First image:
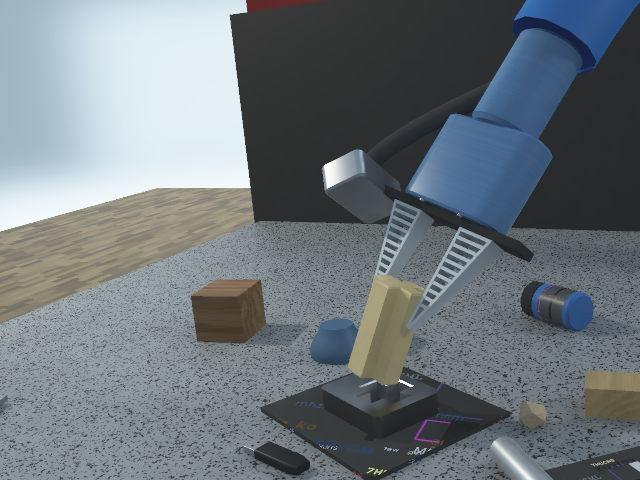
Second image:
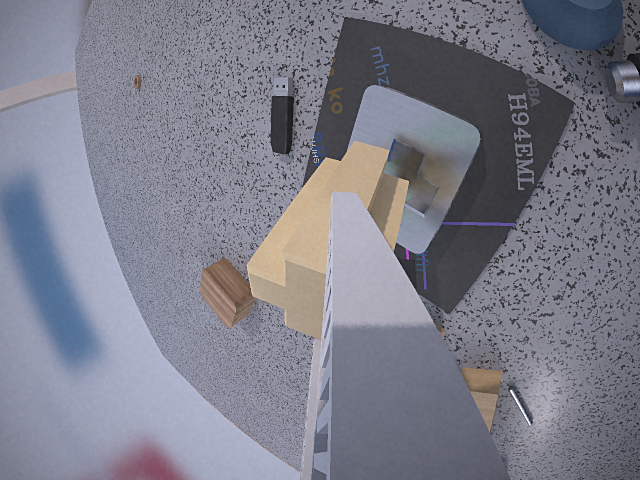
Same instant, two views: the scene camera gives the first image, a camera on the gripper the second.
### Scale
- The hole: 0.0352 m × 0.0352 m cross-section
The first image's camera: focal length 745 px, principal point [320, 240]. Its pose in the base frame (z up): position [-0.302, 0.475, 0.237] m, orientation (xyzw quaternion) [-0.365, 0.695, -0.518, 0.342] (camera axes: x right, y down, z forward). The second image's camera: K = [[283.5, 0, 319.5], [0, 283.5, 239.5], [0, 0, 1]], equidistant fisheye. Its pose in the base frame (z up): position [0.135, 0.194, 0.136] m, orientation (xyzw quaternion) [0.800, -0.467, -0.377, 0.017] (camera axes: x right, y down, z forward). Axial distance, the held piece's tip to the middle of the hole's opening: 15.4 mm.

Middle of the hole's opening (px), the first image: [384, 390]
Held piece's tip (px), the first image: [372, 373]
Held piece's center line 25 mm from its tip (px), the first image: [383, 338]
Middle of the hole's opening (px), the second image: [395, 183]
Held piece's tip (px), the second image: [364, 181]
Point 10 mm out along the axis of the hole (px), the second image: [387, 188]
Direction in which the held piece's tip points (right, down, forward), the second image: [0.35, -0.65, 0.67]
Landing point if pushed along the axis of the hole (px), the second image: [380, 174]
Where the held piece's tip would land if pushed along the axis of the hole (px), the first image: [374, 394]

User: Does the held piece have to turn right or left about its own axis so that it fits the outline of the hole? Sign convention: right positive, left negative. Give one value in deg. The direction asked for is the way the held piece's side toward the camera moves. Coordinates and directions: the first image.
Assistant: -3

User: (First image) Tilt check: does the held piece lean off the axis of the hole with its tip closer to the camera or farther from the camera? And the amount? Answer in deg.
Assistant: 2° closer

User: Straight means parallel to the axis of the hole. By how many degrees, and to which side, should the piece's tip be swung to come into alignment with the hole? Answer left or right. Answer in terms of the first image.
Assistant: 21 degrees, right

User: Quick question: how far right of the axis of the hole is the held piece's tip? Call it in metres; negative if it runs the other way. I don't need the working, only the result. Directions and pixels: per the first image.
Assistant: -0.0070

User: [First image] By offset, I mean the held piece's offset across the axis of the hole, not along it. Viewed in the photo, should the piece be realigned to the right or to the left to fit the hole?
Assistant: Right

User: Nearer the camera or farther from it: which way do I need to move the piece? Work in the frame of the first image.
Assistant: Farther from it.

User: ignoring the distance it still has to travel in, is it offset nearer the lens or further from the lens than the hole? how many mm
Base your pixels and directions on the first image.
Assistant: nearer the lens, 4.9 mm
